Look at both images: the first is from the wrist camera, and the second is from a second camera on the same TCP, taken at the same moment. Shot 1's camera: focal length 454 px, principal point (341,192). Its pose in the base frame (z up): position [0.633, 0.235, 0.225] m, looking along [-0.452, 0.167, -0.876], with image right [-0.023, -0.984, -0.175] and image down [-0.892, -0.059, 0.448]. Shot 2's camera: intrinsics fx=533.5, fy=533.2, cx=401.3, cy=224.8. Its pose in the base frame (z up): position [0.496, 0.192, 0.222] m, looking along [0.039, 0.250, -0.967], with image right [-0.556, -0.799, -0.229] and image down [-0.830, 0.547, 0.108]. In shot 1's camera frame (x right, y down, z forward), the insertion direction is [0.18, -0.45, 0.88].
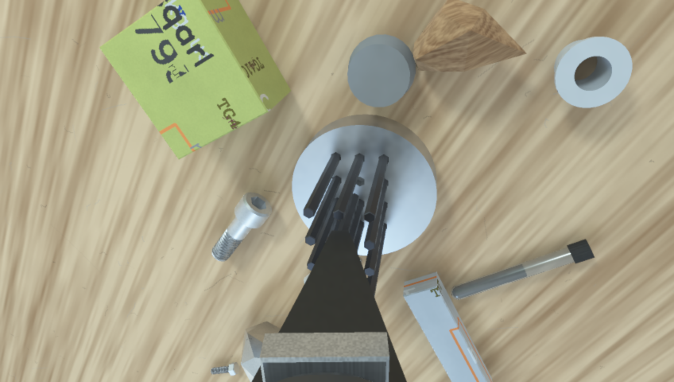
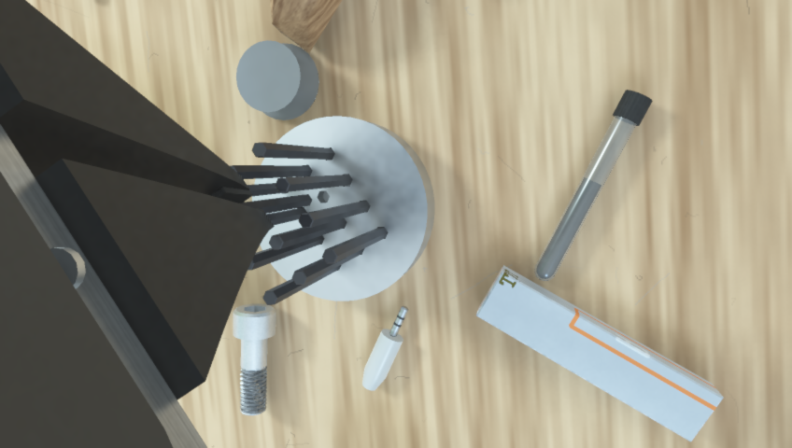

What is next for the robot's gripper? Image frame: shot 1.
It's lined up and straight, so guide it straight in.
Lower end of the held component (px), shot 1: (354,197)
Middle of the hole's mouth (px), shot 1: (359,181)
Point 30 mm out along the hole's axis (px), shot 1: (350,209)
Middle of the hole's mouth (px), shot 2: (323,196)
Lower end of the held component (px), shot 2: (306,200)
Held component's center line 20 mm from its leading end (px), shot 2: (282,203)
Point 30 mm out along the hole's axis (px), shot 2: (291,201)
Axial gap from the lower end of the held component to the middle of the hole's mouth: 17.2 mm
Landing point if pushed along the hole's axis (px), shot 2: (323,197)
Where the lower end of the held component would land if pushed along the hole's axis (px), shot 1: (359,181)
